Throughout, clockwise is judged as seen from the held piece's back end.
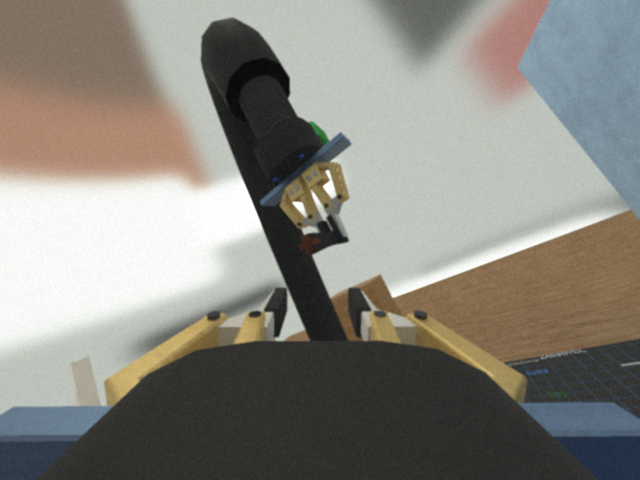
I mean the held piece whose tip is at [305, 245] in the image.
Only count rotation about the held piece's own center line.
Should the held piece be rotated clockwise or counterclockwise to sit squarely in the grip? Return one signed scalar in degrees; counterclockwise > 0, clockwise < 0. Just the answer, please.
-7
